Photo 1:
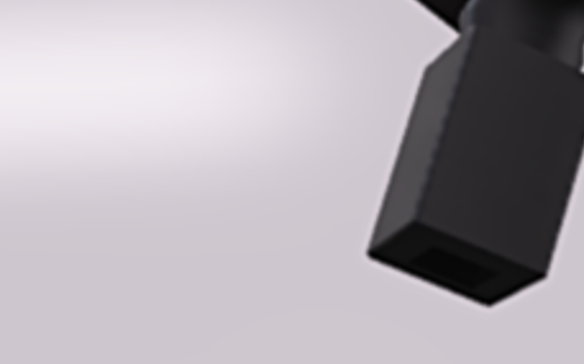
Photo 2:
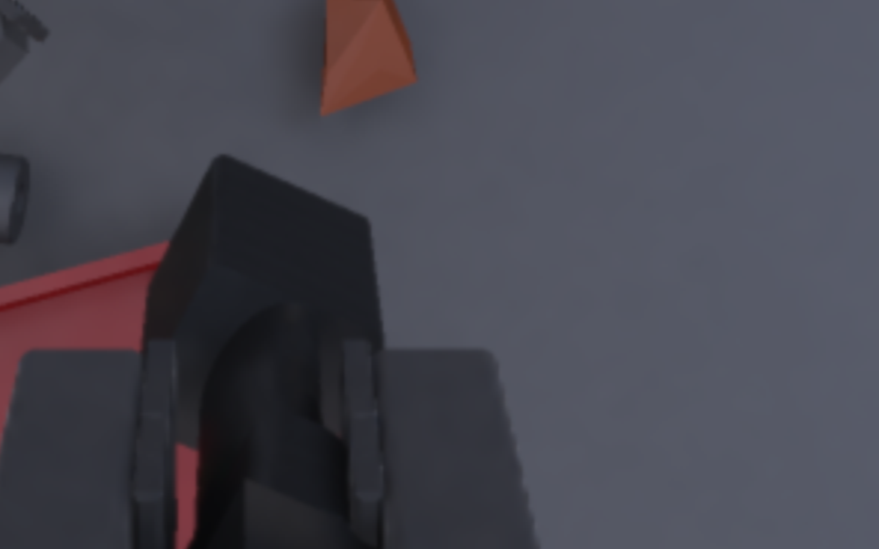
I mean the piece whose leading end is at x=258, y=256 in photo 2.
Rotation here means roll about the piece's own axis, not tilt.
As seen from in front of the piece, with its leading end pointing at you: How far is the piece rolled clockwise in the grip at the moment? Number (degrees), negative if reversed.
-26
